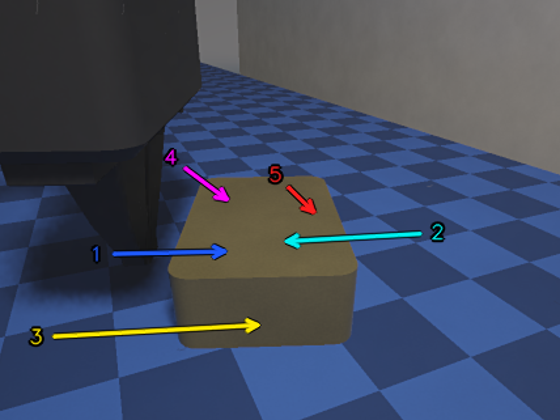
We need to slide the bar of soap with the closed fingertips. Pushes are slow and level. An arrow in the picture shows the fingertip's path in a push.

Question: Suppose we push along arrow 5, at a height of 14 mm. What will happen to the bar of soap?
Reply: It slides, and turns clockwise by about 15° (seen from above).
